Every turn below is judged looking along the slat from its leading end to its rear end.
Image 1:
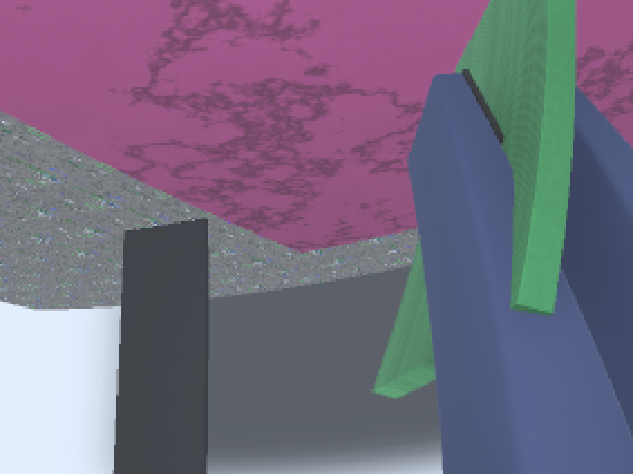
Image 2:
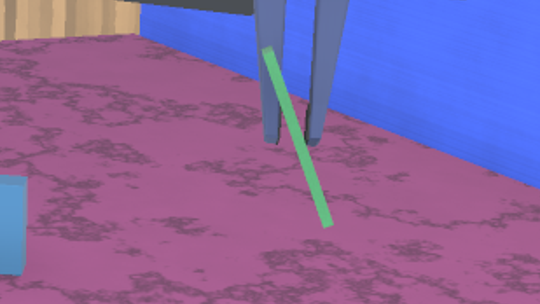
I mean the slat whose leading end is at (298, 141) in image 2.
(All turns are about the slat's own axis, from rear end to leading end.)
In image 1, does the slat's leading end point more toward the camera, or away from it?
away

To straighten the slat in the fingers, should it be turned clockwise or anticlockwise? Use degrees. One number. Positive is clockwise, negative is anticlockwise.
23.8

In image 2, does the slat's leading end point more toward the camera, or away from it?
toward
